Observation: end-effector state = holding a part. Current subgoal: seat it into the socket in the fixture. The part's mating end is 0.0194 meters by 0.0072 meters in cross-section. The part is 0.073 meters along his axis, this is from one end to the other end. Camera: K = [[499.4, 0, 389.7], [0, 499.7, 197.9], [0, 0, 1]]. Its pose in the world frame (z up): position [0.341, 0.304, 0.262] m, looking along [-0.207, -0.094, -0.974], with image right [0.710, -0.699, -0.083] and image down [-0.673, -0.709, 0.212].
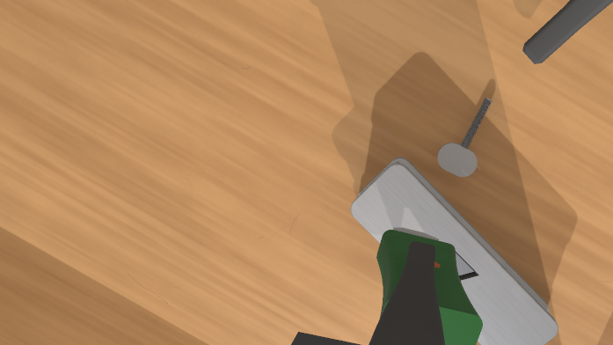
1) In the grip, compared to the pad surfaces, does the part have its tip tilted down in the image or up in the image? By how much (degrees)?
0.0°

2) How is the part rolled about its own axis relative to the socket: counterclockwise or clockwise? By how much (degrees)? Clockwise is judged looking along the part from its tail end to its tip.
counterclockwise, 30.0°

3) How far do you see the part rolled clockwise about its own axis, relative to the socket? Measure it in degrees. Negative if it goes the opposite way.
-30.0

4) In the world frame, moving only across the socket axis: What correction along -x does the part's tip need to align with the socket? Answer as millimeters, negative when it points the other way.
+2.3

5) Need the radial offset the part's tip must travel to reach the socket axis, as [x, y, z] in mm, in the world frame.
[-2.3, -32.1, 0.0]

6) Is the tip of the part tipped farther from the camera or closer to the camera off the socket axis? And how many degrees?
closer, 6.0°

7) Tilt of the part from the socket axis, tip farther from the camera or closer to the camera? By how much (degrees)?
closer, 6.0°

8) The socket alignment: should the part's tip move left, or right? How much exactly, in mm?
right, 19.9 mm

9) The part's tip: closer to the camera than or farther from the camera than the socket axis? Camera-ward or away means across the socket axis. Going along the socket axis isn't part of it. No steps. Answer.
closer

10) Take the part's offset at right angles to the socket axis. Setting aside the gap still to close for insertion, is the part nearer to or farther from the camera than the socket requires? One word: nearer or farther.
nearer

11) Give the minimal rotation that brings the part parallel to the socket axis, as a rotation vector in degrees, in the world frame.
[-9, -1, 0]
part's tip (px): (412, 233)
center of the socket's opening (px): (456, 265)
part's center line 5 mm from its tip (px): (413, 238)
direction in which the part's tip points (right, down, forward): [-0.03, -0.31, 0.95]
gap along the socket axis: 30.3 mm
